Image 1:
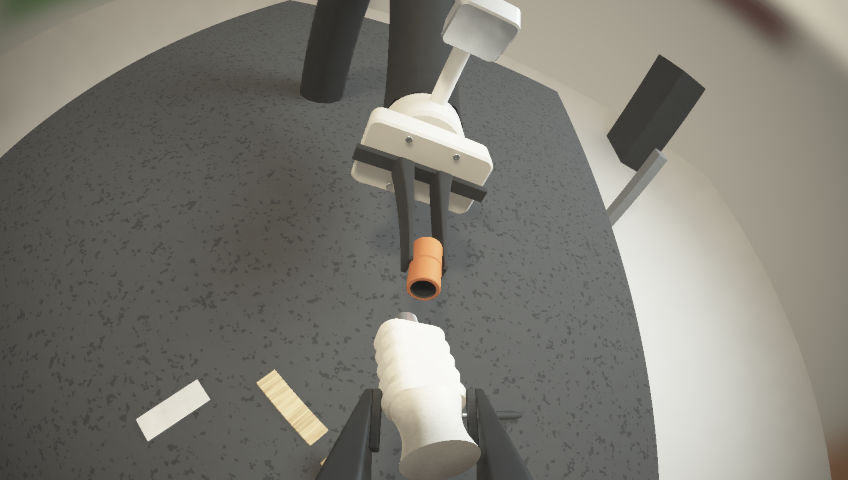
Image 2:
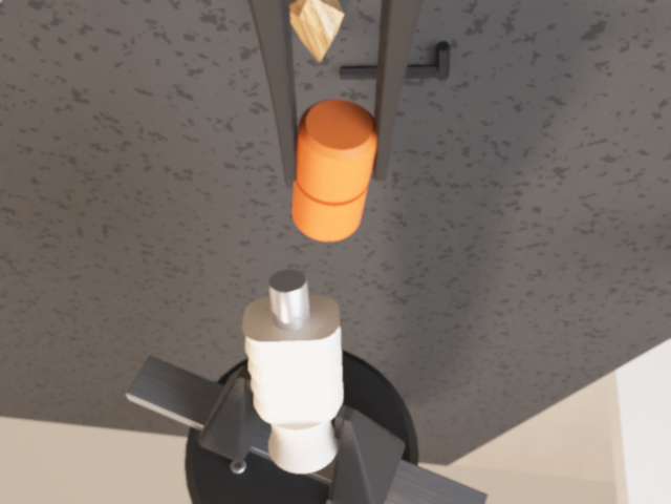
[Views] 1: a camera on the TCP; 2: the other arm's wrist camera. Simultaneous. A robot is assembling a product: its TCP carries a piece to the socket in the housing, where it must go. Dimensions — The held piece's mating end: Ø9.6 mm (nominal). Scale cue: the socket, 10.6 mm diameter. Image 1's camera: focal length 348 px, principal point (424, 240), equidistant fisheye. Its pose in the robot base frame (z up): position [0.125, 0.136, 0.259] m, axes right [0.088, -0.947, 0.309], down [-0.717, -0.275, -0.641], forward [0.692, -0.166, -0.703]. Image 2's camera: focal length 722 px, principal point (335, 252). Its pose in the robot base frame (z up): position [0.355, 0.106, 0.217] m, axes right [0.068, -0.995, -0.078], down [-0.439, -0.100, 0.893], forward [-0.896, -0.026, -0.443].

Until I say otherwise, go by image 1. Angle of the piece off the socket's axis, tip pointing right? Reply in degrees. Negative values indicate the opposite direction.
-13

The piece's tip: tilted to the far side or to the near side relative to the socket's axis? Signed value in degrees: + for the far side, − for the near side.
18

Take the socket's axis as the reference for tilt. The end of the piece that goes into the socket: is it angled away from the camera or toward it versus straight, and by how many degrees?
Away from the camera, 18°

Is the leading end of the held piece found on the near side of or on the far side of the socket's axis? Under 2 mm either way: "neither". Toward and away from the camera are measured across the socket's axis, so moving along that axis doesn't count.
near side

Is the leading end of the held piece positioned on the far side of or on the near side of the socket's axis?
near side
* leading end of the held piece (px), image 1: (404, 321)
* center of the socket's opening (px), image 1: (423, 289)
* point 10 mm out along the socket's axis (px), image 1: (421, 306)
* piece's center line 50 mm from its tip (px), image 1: (430, 425)
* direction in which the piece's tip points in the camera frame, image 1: [-0.18, -0.39, 0.90]
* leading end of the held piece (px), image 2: (287, 280)
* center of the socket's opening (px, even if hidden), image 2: (326, 213)
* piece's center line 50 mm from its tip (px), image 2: (300, 415)
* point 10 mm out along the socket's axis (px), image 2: (322, 238)
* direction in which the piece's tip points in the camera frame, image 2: [-0.04, -0.80, -0.60]
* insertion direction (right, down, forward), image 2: [0.10, -0.53, -0.84]
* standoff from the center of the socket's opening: 23 mm
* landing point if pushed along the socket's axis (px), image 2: (291, 227)
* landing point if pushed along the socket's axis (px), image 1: (410, 278)

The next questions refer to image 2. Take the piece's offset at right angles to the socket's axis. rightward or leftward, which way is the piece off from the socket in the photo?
leftward
